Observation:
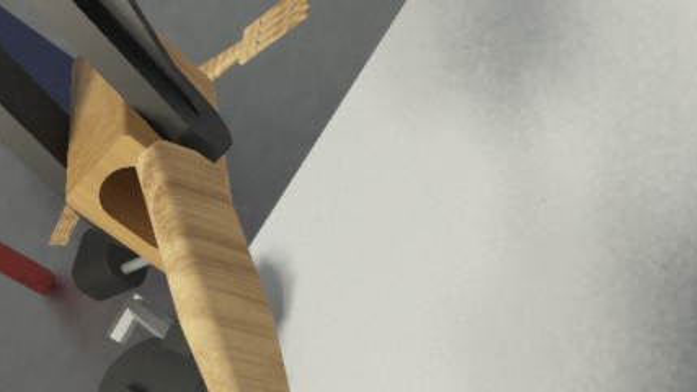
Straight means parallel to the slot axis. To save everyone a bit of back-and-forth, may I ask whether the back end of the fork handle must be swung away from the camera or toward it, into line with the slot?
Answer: Toward
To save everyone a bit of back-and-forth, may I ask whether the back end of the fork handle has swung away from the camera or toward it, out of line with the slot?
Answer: Away
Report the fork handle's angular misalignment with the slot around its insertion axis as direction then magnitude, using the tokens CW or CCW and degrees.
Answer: CCW 13
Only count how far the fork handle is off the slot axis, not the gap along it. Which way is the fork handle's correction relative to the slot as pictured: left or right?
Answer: Left
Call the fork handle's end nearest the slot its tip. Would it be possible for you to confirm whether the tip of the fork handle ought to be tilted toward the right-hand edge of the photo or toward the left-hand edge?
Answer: It ought to be tilted toward the right-hand edge.
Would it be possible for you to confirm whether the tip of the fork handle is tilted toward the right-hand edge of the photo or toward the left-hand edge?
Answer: It is tilted toward the left-hand edge.
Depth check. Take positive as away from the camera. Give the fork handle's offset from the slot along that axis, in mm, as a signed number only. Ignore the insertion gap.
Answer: -11.2
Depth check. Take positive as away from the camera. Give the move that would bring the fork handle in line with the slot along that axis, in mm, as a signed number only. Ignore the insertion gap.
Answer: +11.2
